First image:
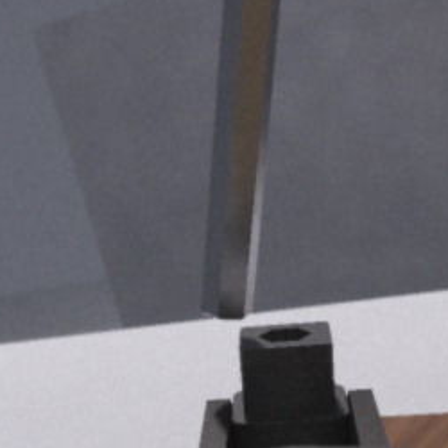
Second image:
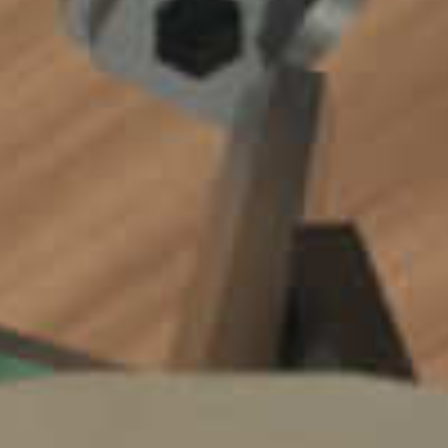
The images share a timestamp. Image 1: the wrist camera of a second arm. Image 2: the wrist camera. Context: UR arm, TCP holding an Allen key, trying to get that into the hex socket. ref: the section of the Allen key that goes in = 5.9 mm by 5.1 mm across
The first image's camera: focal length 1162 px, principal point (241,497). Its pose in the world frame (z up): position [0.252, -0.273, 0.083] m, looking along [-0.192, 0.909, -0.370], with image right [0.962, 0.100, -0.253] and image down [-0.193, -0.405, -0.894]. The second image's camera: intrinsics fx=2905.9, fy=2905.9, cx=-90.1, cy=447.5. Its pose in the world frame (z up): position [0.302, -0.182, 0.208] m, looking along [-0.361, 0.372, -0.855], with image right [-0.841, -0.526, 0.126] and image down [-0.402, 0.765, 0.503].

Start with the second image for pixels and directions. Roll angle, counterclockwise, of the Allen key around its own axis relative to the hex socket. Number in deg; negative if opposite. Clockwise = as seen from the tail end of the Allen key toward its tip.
12
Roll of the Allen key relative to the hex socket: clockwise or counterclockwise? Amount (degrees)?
Counterclockwise, 12°
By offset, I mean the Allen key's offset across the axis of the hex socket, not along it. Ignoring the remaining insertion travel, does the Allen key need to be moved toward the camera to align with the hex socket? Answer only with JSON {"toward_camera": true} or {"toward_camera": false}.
{"toward_camera": true}
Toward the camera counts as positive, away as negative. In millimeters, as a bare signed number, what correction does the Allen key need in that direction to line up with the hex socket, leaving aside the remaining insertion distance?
5.1
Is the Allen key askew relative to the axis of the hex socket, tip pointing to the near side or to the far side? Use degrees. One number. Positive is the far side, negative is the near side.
6
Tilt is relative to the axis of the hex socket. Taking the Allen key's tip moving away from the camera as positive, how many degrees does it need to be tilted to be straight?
-6°
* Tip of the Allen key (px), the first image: (226,315)
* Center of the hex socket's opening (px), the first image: (284,334)
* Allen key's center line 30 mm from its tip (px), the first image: (249,31)
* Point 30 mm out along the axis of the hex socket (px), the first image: (266,52)
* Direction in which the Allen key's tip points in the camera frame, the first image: [-0.08, 0.92, 0.39]
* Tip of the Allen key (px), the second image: (289,105)
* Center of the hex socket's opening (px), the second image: (199,31)
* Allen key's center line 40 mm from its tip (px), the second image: (243,320)
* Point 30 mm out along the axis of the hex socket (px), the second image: (238,206)
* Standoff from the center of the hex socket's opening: 2.6 mm
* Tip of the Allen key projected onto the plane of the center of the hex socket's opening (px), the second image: (285,92)
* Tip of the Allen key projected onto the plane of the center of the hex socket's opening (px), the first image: (228,336)
